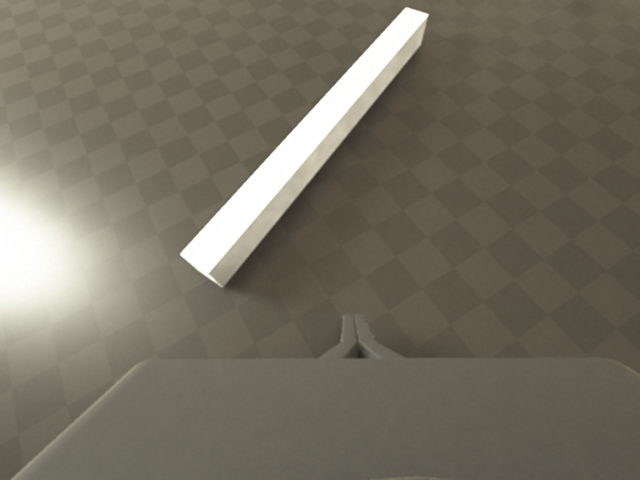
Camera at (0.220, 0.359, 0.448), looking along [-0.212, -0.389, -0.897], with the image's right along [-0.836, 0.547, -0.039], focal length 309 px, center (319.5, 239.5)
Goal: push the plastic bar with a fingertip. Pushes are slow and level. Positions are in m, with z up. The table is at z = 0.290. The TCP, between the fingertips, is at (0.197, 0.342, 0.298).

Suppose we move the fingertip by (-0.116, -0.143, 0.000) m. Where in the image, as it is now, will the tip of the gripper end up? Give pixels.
(367, 73)

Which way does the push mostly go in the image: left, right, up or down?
up

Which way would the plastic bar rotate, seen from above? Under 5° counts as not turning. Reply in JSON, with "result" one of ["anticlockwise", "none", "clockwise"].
{"result": "anticlockwise"}
